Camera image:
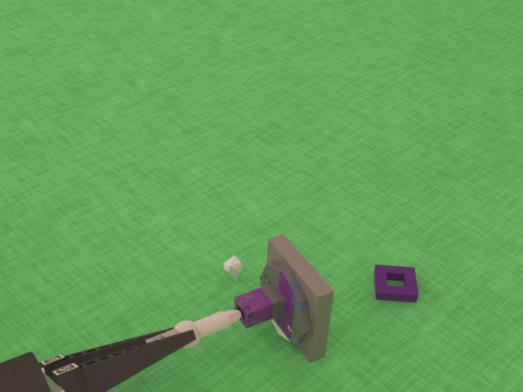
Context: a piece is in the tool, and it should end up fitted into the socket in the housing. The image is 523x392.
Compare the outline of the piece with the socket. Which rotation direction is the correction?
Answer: Clockwise
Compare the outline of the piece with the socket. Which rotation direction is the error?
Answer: Counterclockwise
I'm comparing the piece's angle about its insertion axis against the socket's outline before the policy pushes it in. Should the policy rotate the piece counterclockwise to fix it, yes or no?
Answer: No.
